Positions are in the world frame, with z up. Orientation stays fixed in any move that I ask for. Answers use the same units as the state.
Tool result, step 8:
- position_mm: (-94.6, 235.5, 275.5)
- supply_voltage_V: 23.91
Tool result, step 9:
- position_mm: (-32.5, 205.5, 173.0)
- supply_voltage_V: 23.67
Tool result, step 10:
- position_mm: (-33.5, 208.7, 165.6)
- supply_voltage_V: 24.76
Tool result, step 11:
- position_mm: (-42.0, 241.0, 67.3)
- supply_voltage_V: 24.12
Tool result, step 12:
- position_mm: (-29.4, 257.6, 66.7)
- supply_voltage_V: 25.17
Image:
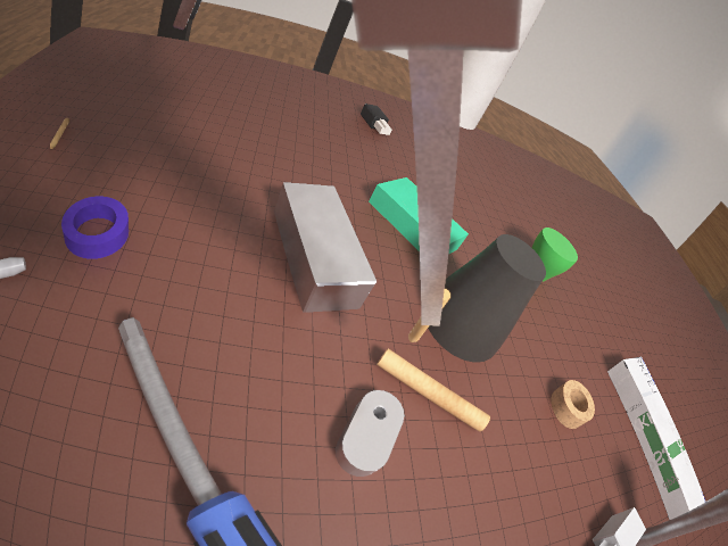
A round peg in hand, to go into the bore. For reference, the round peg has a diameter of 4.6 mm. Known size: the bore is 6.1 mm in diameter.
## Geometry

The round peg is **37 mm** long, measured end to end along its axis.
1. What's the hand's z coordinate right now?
66.7
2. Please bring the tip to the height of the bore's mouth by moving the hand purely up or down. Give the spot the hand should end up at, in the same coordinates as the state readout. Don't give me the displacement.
(-29.4, 257.6, 35.2)
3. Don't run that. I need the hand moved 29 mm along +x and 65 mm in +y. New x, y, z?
(-0.4, 322.6, 66.7)
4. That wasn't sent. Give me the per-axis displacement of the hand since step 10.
(4.1, 48.9, -98.9)
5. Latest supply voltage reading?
25.17 V
